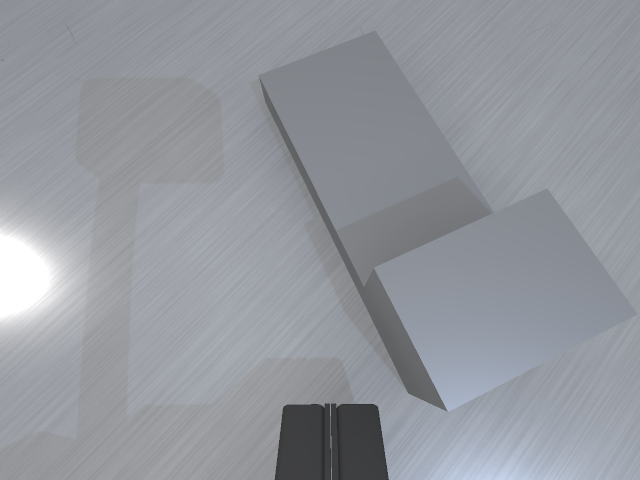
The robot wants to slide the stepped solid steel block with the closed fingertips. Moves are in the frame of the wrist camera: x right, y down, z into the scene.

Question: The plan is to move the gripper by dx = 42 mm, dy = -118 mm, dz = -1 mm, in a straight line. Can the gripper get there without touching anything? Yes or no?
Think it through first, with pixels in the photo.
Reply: Path of the gripper's tip: [330, 420] to [478, 9]
Height above the table: 14 mm to 50 mm
After 18 mm, a finger hits the stepped solid steel block at [399, 346].
Answer: No

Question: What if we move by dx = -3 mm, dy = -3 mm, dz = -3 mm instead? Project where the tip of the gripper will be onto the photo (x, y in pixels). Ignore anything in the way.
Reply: [321, 414]

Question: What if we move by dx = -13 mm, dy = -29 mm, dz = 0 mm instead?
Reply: [285, 319]

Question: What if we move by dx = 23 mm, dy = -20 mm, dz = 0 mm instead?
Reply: [411, 350]
